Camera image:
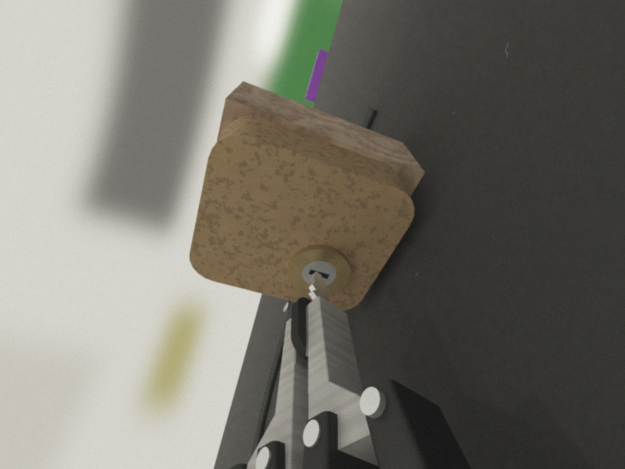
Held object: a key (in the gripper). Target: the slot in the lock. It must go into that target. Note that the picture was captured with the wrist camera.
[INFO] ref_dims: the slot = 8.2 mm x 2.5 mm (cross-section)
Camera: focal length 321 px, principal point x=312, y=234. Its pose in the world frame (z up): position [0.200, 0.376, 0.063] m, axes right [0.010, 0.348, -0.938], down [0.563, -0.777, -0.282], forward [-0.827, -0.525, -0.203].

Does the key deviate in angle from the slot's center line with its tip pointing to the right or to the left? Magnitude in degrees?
Left, 1.7°
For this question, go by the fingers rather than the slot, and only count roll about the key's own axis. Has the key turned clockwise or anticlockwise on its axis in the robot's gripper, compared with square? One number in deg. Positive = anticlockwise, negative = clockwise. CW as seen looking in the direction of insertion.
+0.1
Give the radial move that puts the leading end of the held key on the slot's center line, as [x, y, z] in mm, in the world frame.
[0.0, -3.7, -2.5]
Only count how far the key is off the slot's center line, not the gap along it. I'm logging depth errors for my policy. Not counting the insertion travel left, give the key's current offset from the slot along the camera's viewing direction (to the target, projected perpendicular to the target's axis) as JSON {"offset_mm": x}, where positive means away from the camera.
{"offset_mm": -4.4}
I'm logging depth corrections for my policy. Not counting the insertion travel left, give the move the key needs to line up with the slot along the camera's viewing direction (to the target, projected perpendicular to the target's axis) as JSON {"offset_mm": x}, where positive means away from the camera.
{"offset_mm": 4.4}
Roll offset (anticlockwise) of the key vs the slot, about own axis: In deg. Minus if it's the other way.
-21.6
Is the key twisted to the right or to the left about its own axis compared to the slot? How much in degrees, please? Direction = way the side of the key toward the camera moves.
Right, 21.6°
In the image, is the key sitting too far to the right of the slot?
No
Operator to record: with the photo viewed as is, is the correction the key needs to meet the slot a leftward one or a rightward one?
Rightward
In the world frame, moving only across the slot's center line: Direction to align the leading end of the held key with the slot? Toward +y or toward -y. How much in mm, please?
-y, 3.7 mm
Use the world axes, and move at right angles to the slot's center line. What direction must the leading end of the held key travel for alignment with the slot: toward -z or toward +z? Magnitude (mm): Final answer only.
-z, 2.5 mm
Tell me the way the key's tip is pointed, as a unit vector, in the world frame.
[-1.00, -0.09, -0.01]
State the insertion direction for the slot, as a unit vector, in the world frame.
[-1.00, 0.00, 0.00]
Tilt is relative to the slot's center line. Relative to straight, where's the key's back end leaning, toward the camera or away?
It's leaning toward the camera.
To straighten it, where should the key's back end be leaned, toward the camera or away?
It should be leaned away from the camera.
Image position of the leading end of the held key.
x=316, y=274
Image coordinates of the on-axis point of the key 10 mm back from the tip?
x=318, y=291
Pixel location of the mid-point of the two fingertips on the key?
x=316, y=318
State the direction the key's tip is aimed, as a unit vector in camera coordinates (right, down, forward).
[-0.04, -0.49, 0.87]
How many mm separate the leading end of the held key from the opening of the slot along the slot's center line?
5.1 mm
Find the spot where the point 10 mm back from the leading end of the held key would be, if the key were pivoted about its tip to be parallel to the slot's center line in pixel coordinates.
x=317, y=293
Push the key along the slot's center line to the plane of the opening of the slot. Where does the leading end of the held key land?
x=316, y=265
